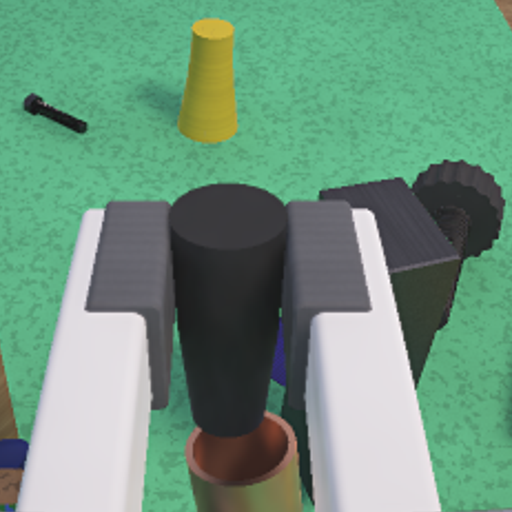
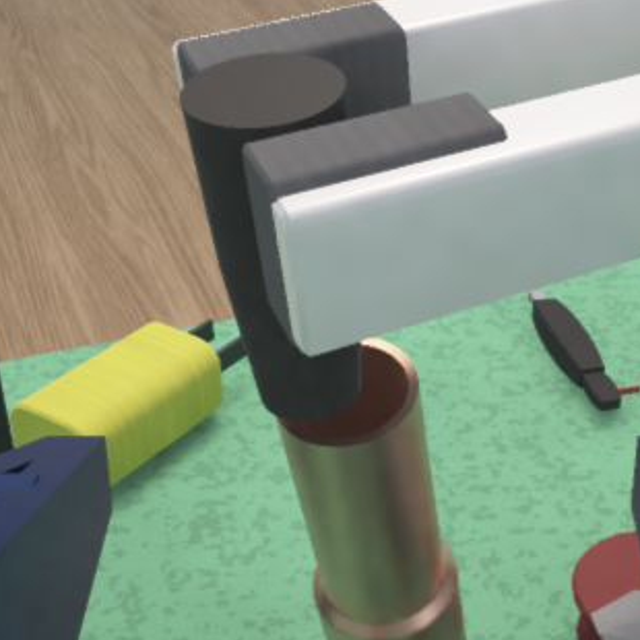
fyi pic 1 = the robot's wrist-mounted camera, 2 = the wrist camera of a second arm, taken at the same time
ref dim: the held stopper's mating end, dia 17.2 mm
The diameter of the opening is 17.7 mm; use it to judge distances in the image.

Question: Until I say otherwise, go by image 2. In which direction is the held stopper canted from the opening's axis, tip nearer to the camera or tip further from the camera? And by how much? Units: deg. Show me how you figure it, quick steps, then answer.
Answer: If it were straight, the held stopper would be seen about 43° from end-on
It's seen about 51° from end-on
Its tail end leans 51 - 43 = 8° further from the camera, so its tip points nearer to the camera
So: Nearer, 8 deg

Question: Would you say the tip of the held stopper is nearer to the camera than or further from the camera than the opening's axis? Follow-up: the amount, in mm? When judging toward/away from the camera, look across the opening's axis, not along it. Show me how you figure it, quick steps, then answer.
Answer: Image 2: tip at [310, 388], opening at [345, 389]
Image 1: tip at [228, 410], opening at [240, 445]
Let g be the gap along the axis, d the offset away from image 2's camera, and s the offset to the right in image 2
s ≈ -4.5 mm
In image 2 it looks 1.1 mm out along the axis: 0.68 g + 0.73 d + 0.01 s = 1.1
In image 1 it looks 6.8 mm out along the axis: 0.72 g - 0.2 d - 0.67 s = 6.8
Solving: g = 4.5 mm, d = -2.6 mm
So: Nearer, 2.6 mm

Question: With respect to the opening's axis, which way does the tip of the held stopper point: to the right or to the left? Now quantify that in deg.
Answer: Left, 3 deg

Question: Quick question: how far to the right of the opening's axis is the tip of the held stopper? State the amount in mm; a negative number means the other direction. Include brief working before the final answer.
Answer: Tip at [310, 388], opening at [345, 389]
Gap along the axis ≈ 4.6 mm
Pushed straight in, it lands at [316, 410]
Its miss has a component of 33.0 px to the left
Scale that way ≈ 7.33 px/mm
Offset = 33.0 / 7.33 = 4.5 mm
So: -4.5

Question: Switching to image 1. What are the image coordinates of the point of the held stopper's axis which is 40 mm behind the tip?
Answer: [228, 232]

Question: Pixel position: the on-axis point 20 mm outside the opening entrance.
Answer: [227, 361]

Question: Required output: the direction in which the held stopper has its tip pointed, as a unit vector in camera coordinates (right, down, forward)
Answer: [0.00, 0.82, 0.57]

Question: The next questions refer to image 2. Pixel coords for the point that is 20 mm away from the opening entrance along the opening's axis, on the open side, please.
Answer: [322, 284]

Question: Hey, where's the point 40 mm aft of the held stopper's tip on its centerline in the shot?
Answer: [267, 116]

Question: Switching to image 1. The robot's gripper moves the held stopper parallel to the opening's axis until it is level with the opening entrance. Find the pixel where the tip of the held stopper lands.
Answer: [231, 428]
